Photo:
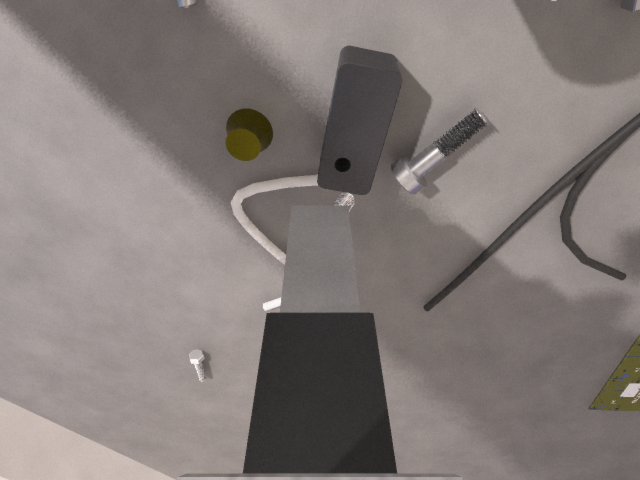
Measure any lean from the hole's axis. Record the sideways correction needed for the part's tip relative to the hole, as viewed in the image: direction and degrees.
Left, 16°

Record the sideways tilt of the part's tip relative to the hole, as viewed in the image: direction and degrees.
Right, 16°

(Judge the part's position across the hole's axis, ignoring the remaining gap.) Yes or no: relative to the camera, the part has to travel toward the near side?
No

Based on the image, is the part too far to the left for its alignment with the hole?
No
